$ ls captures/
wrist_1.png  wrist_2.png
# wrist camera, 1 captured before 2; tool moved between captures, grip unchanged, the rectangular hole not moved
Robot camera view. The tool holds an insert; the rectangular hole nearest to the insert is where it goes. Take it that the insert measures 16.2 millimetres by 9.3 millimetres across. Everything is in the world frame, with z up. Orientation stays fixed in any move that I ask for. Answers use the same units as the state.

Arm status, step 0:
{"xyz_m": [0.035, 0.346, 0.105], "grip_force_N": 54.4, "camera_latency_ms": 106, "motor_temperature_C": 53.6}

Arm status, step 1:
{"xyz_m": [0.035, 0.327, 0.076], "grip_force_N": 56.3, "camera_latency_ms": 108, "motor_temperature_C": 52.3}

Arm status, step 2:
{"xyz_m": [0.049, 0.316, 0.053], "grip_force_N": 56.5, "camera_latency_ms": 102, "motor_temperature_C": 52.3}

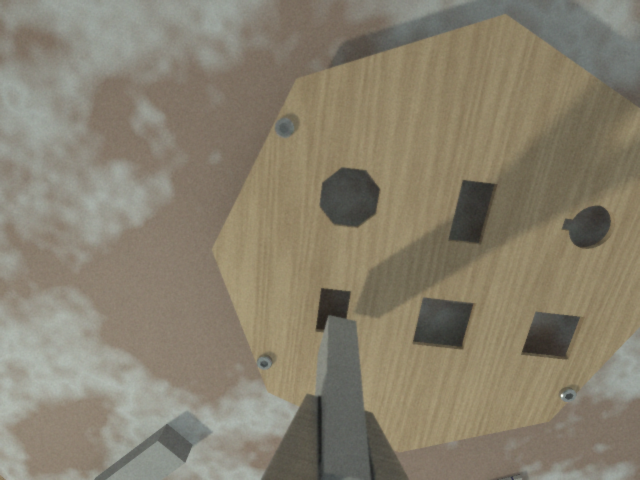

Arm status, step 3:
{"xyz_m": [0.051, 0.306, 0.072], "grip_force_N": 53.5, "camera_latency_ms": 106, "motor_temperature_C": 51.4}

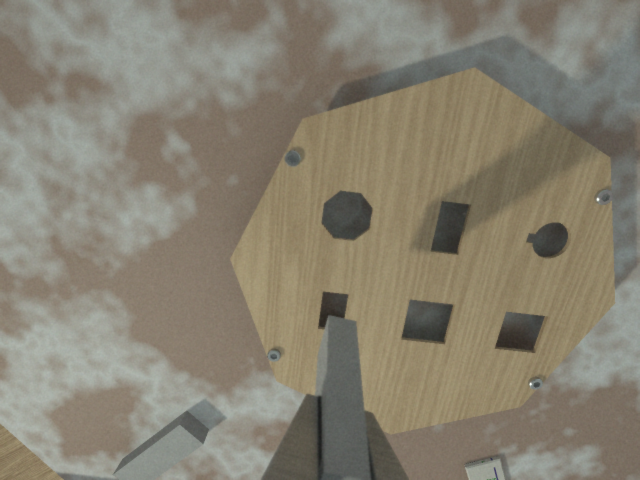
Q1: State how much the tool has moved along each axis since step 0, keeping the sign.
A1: [0.016, -0.040, -0.033]
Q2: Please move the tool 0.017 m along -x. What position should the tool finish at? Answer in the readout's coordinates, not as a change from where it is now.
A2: [0.034, 0.306, 0.072]
